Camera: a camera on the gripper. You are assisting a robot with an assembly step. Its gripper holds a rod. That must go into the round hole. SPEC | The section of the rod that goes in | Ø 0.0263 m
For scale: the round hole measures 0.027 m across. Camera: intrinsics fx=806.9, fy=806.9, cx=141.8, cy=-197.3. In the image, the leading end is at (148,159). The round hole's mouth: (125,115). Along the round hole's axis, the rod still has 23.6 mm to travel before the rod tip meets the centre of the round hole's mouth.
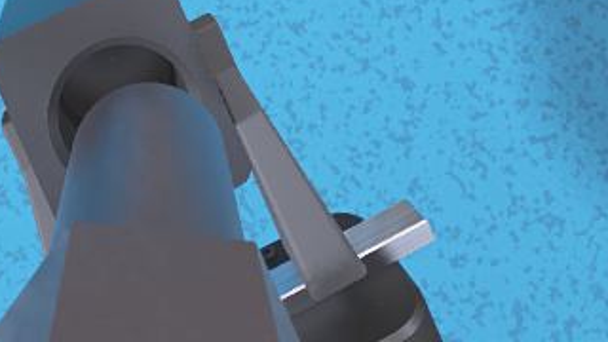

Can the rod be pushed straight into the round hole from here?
No. Swing the rod's rear end 7 degrees right, pivoting on its leading end. Shift the rod 2.0 mm left. Then guide it straight in.
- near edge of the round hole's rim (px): (108,49)
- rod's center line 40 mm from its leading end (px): (147,303)
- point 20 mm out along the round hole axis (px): (134,152)
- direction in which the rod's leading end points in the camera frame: [0.01, 0.01, 1.00]
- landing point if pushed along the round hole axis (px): (135,114)
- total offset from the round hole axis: 2.0 mm
